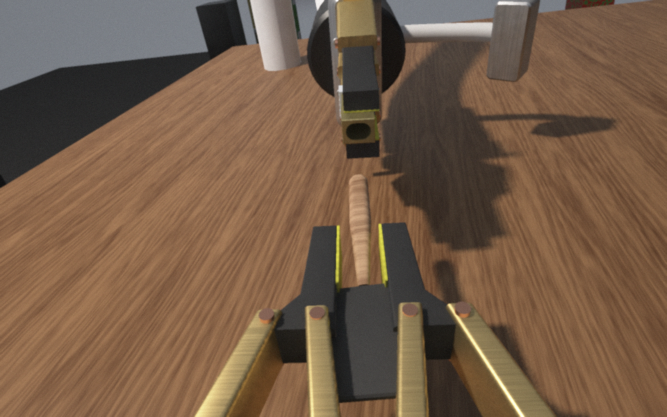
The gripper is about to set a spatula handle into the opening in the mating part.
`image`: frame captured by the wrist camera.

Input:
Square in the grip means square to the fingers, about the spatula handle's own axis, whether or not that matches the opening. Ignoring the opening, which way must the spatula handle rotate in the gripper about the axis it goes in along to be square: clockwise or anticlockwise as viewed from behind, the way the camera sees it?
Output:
clockwise

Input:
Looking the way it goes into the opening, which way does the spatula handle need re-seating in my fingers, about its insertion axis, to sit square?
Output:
Clockwise

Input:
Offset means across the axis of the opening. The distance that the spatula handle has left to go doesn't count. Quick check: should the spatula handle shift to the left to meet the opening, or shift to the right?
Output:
It should shift to the right.

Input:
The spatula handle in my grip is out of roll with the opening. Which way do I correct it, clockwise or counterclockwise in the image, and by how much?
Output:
Clockwise, by 6°.

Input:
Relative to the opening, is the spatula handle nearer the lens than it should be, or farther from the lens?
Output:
Farther

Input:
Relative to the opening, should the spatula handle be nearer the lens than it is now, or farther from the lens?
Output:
Nearer

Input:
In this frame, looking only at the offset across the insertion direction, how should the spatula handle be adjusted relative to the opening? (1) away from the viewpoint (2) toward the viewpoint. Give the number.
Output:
2
